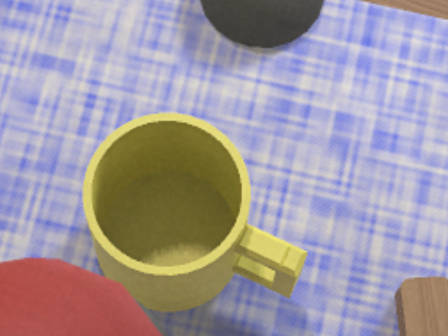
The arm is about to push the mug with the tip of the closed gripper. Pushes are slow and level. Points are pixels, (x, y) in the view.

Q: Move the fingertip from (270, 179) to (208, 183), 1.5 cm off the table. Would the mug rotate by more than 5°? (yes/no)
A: yes
